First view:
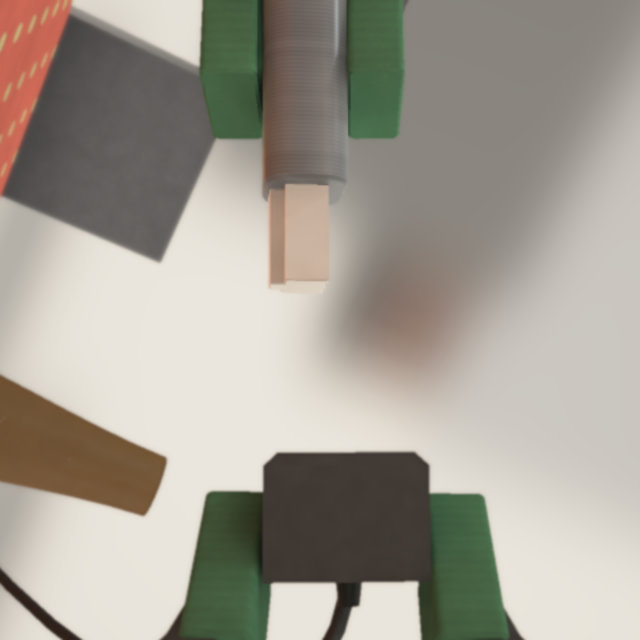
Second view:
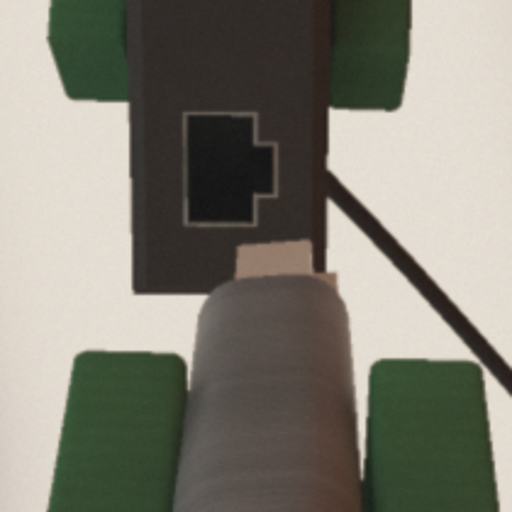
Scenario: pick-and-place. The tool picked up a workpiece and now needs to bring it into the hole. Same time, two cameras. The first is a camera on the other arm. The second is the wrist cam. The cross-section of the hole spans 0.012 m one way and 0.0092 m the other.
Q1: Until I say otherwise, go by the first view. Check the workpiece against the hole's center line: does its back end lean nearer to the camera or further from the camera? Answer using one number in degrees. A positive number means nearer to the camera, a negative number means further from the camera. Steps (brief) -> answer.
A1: Leading end at (304, 287)
30 mm back along its center line: (303, 100)
If it were straight, that would be at (303, 100)
The difference has a component of 0.0 px nearer to the camera
At about 2.25 px/mm, that's 0.0 / 2.25 = 0.0 mm
Its back end leans asin(0.0 / 30) = 0° that way
Answer: 0
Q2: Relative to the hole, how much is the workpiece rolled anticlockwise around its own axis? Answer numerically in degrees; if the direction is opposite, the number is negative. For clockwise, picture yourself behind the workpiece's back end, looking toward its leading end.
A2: 6
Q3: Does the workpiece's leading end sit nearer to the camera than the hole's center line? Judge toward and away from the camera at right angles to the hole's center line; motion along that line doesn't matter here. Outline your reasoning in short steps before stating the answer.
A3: The first view: leading end at (304, 287), hole at (348, 454)
The second view: leading end at (279, 300), hole at (220, 169)
Let g be the gap along the axis, d the offset away from the first view's camera, and s the offset to the right in the first view
s ≈ -6.6 mm
In the first view it looks 25.9 mm out along the axis: 1.0 g - 0.02 d = 25.9
In the second view it looks 11.3 mm out along the axis: 0.33 g + 0.94 d + 0.11 s = 11.3
Solving: g = 26.0 mm, d = 3.7 mm
Answer: No
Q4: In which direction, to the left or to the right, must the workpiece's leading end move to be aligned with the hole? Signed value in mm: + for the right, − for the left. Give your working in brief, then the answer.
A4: Leading end at (304, 287), hole at (348, 454)
Gap along the axis ≈ 26.0 mm
Pushed straight in, it lands at (304, 455)
Its miss has a component of 43.3 px to the left
Scale that way ≈ 6.6 px/mm
Offset = 43.3 / 6.6 = 6.6 mm
Answer: 6.6
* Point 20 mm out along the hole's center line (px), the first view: (347, 322)
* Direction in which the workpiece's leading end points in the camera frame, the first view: [0.01, 1.00, -0.09]
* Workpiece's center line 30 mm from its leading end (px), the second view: (275, 452)
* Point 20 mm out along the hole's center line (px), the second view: (211, 238)
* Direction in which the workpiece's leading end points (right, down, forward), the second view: [0.01, -0.31, 0.95]
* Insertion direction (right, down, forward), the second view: [0.01, -0.31, 0.95]
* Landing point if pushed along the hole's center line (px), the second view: (282, 203)
